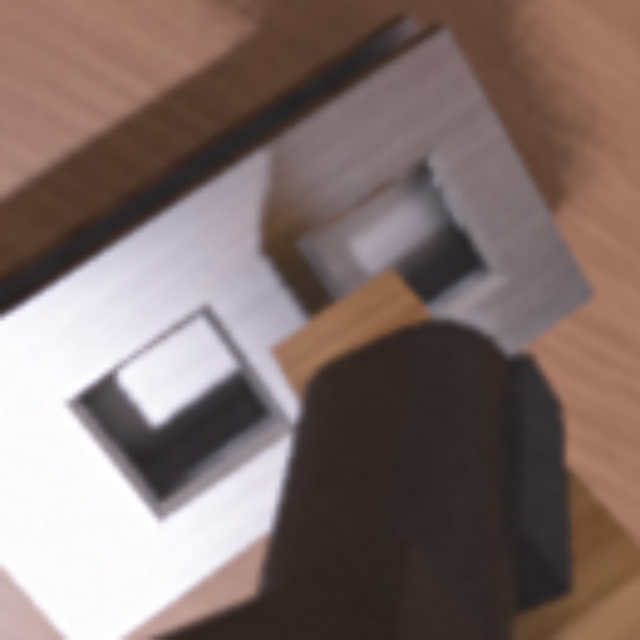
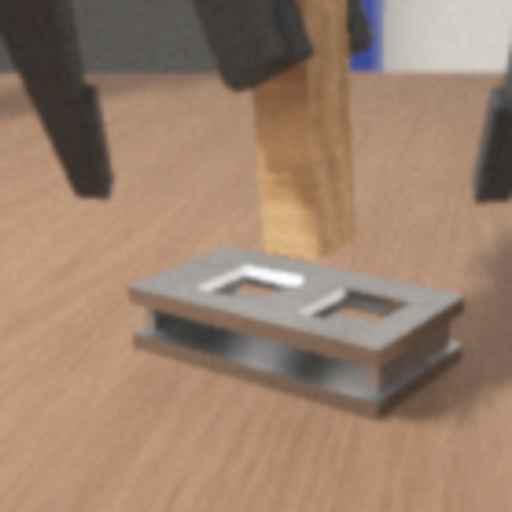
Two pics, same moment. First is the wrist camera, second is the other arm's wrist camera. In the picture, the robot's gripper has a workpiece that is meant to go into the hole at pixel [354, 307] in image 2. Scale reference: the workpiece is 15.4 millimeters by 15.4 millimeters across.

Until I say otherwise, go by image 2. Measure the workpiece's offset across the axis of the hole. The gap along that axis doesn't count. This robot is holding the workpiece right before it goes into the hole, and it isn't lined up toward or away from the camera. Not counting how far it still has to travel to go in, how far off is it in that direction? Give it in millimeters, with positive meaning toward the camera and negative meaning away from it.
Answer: -5 mm
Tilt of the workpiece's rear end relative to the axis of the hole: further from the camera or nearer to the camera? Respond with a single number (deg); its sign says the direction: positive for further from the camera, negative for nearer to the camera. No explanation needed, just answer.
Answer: 1
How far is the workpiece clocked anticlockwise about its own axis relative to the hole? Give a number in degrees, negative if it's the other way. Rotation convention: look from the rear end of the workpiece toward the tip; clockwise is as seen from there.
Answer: 0
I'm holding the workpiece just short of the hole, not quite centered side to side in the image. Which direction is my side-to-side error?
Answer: Leftward.
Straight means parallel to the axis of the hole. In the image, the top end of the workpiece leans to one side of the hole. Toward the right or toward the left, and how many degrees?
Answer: Toward the left, 2°
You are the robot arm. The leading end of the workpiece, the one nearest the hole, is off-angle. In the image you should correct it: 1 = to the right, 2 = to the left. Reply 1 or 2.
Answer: 2
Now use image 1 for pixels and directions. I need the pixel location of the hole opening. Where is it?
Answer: (407, 260)
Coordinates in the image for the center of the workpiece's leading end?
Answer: (364, 361)
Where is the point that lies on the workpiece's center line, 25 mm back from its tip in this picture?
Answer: (430, 455)
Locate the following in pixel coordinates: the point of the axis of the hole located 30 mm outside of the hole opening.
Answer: (502, 338)
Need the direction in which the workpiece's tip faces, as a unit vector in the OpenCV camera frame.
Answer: [-0.33, -0.31, 0.89]
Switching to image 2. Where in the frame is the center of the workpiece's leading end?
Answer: (310, 248)
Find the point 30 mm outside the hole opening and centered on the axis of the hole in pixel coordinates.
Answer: (355, 181)
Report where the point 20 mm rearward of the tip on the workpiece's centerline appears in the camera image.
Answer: (305, 163)
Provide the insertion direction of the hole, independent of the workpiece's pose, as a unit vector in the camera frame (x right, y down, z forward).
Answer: [0.03, 0.91, 0.41]
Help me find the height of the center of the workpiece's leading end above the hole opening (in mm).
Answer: 13
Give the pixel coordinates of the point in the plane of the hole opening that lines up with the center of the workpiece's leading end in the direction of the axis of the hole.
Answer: (311, 300)
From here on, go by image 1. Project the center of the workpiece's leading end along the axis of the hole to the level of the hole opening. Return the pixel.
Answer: (332, 326)
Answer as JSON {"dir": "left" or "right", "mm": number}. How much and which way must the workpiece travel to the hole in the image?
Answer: {"dir": "right", "mm": 9}
